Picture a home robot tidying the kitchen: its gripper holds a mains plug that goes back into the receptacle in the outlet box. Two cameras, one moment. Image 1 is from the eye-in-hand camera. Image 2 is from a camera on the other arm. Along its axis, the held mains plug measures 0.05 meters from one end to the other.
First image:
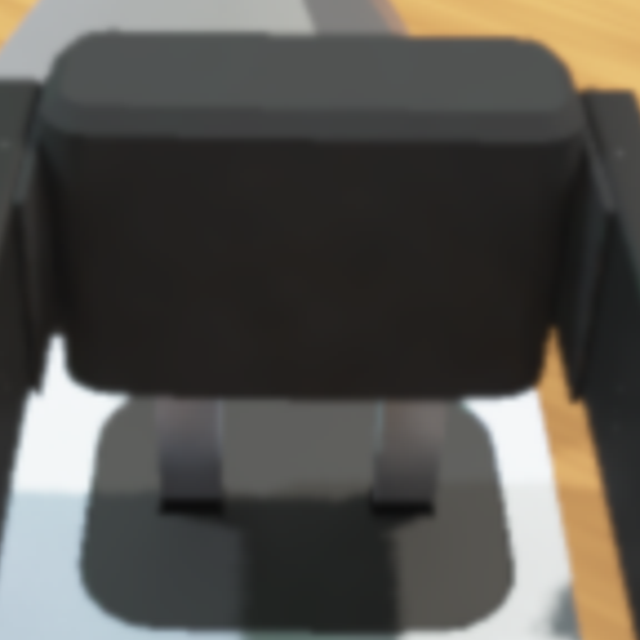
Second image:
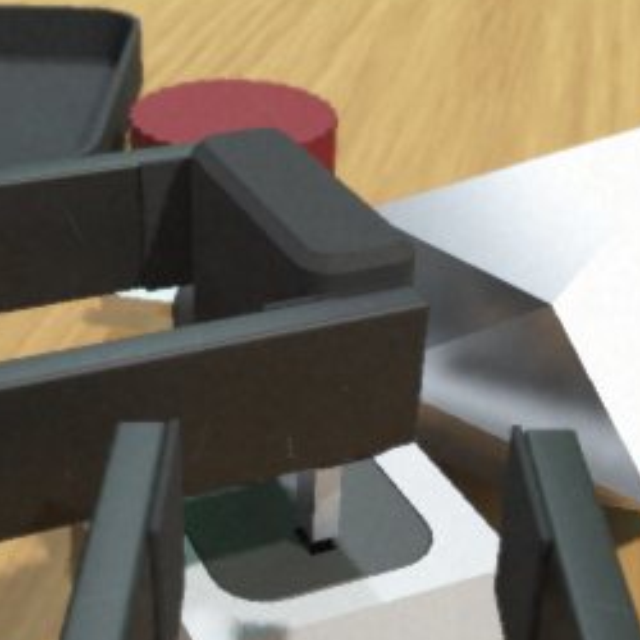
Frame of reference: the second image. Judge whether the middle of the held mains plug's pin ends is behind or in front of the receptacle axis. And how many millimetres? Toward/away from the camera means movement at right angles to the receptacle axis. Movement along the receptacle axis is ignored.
0.1 mm behind
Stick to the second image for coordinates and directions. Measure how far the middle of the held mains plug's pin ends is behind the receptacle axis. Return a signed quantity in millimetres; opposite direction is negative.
0.1
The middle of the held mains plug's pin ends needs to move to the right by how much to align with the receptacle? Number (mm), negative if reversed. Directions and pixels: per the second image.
-0.1
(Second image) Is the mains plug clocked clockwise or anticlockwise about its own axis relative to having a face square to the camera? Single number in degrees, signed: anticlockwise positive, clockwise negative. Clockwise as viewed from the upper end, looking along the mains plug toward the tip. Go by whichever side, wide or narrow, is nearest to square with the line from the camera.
24.5
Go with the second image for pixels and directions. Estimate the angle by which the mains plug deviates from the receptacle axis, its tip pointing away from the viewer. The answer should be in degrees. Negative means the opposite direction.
0.0
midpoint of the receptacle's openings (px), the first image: (297, 502)
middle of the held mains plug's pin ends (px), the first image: (297, 489)
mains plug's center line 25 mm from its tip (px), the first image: (305, 304)
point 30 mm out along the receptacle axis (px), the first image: (306, 279)
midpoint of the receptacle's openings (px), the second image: (285, 497)
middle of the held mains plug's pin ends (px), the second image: (286, 487)
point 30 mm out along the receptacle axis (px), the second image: (290, 329)
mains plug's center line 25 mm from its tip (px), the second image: (290, 348)
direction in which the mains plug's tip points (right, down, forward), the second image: [-0.02, 0.83, 0.55]
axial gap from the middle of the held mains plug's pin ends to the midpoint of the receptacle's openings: 1.9 mm
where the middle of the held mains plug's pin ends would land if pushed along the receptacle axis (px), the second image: (286, 497)
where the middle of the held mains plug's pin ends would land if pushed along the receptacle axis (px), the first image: (297, 501)
